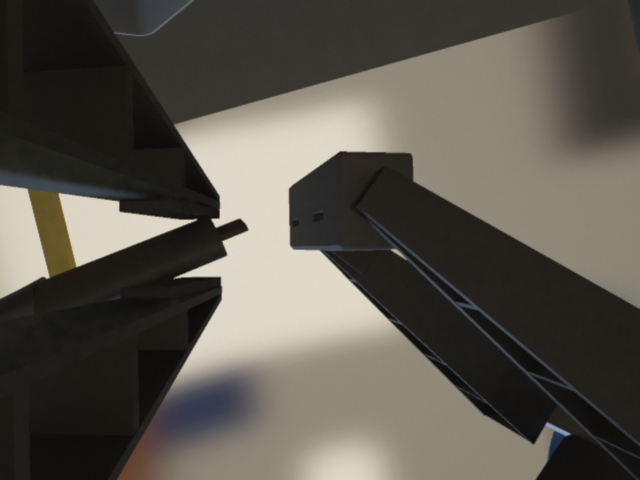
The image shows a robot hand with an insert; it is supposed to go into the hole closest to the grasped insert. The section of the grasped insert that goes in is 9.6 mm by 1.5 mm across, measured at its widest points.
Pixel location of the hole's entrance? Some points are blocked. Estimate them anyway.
(317, 216)
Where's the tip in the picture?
(244, 224)
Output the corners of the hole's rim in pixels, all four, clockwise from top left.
(312, 213), (323, 210), (323, 219), (313, 221)
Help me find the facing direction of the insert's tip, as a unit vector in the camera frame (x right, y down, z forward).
[0.90, -0.38, 0.23]
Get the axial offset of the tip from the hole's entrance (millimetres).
16
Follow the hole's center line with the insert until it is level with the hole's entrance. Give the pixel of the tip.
(314, 223)
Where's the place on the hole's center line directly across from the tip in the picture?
(245, 217)
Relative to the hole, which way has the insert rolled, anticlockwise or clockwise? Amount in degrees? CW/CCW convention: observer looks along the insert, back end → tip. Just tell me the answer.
15 degrees clockwise
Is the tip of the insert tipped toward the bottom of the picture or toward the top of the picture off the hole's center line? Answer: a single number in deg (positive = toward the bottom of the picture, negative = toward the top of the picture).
-21
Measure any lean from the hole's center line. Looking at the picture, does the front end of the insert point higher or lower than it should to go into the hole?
higher
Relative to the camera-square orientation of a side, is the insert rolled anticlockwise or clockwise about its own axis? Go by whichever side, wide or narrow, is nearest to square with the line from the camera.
clockwise
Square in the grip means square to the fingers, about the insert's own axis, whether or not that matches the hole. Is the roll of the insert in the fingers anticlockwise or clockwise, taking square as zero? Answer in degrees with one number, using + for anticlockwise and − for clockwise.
-15
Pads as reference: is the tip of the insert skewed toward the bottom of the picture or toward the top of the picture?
up
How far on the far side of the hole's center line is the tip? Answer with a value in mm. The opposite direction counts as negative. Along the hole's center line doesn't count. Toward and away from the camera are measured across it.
3
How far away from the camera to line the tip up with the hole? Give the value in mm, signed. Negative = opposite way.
-3
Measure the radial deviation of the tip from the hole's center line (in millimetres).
4
